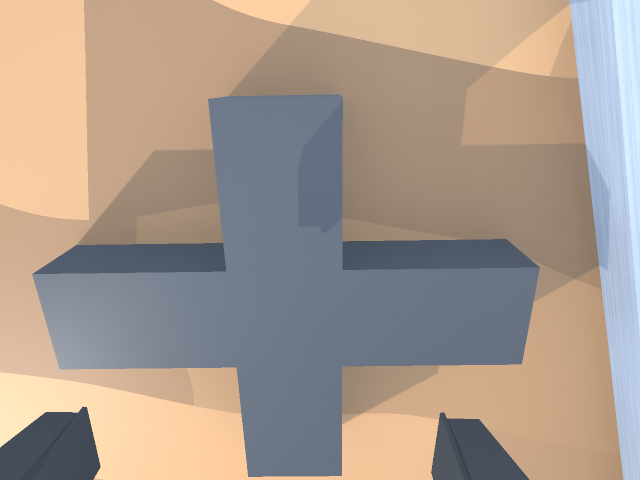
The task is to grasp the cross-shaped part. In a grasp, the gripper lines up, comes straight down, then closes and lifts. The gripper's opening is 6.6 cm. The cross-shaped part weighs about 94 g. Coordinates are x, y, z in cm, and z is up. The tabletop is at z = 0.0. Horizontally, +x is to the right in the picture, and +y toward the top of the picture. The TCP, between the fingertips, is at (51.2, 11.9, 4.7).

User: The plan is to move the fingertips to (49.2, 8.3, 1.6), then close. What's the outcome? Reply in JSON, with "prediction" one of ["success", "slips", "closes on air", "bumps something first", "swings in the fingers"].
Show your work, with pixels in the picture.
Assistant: Open fingertips: (104, 446) and (328, 450)
Their height above the table: 1.6 cm
Way in: a finger hits the cross-shaped part at (330, 475).
Answer: {"prediction": "bumps something first"}

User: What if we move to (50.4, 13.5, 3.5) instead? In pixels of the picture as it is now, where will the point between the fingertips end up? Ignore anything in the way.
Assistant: (231, 336)

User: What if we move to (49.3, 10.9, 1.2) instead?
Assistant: (216, 368)

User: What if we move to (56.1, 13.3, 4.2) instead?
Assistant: (523, 368)
